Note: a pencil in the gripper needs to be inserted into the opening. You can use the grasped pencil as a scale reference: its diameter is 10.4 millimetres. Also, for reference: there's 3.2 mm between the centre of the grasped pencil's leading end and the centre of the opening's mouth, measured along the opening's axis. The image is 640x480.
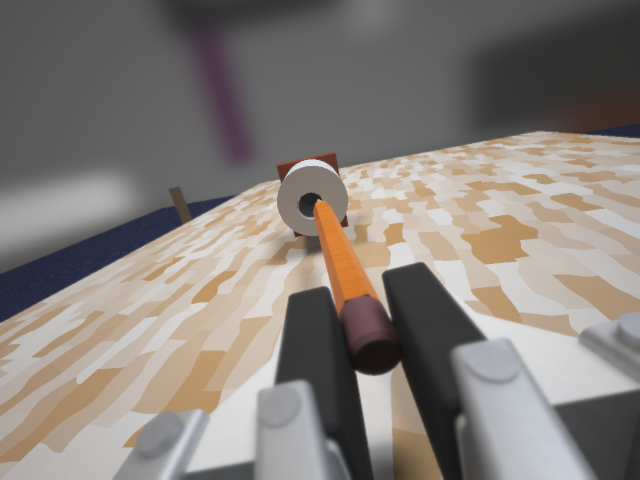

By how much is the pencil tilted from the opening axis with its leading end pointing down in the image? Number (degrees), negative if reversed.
1

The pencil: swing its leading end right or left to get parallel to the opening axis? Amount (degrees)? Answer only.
3° right

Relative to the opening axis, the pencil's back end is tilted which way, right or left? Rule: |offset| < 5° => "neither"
neither

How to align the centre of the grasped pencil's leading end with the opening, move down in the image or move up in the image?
Down

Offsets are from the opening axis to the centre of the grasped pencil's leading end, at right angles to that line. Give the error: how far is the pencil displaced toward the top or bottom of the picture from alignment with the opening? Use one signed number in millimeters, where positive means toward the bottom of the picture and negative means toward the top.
-4.5 mm
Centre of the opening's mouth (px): [311, 205]
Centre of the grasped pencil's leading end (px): [318, 200]
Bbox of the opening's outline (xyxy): [298, 193, 323, 217]
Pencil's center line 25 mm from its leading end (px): [322, 209]
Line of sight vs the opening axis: 14°
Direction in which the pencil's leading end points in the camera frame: [-0.07, -0.36, 0.93]
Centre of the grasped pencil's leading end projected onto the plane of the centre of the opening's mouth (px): [318, 198]
